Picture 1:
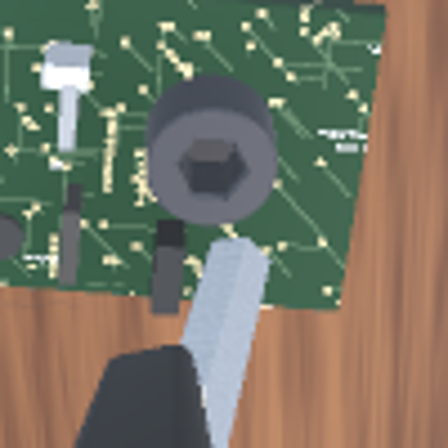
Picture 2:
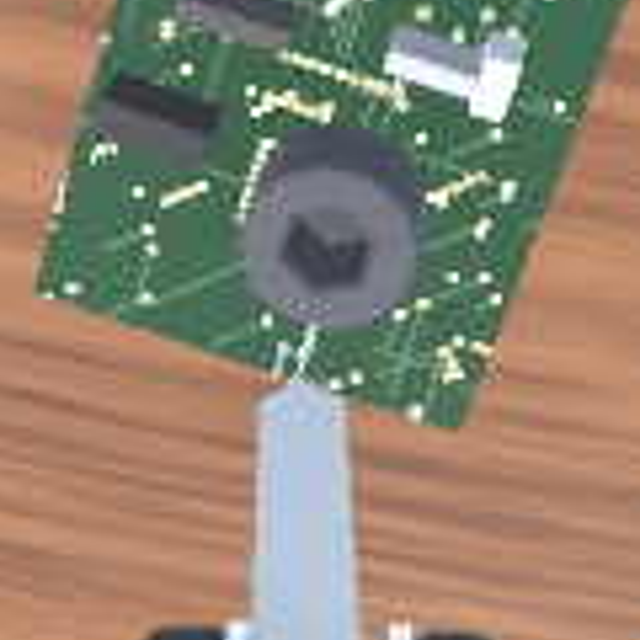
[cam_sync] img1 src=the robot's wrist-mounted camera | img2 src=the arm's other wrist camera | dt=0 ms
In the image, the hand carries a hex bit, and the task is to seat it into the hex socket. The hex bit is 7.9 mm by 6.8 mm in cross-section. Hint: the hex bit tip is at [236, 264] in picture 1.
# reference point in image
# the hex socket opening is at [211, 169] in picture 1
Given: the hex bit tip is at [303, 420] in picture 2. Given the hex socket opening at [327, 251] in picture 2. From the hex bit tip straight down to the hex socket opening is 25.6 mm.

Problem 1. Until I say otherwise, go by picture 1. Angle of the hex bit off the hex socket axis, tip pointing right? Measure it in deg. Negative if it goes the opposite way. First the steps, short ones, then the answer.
Tip at [236, 264]
20 mm back along its center line: [214, 346]
If it were straight, that would be at [242, 365]
The difference has a component of 27.1 px left
At about 9.79 px/mm, that's 27.1 / 9.79 = 2.8 mm
Its tail end leans asin(2.8 / 20) = 8° that way, so its tip points right
=> +8
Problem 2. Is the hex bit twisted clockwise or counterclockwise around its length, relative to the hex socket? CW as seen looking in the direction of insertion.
counterclockwise
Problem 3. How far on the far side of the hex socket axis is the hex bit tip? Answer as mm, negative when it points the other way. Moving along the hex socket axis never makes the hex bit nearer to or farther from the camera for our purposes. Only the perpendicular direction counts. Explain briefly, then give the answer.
Picture 1: tip at [236, 264], hex socket at [211, 169]
Picture 2: tip at [303, 420], hex socket at [327, 251]
Let g be the gap along the axis, d the offset away from picture 1's camera, and s the offset to the right in picture 1
s ≈ 2.5 mm
In picture 1 it looks 10.8 mm out along the axis: 0.47 g + 0.88 d - 0.01 s = 10.8
In picture 2 it looks 1.5 mm across the axis (right is positive): -1.0 d + 0.08 s = 1.5
Solving: g = 25.5 mm, d = -1.3 mm
=> -1.3
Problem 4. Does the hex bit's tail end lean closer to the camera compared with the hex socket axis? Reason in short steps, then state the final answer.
Tip at [236, 264]
20 mm back along its center line: [214, 346]
If it were straight, that would be at [242, 365]
The difference has a component of 17.9 px closer to the camera
At about 8.09 px/mm, that's 17.9 / 8.09 = 2.2 mm
Its tail end leans asin(2.2 / 20) = 6° that way, so its tip points farther from the camera
=> yes
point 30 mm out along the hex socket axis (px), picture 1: [215, 296]
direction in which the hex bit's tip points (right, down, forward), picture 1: [0.15, -0.43, 0.89]
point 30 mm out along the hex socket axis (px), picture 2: [283, 418]
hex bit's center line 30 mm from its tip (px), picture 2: [306, 601]
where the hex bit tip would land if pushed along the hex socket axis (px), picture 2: [338, 278]
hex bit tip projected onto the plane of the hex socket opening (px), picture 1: [230, 159]
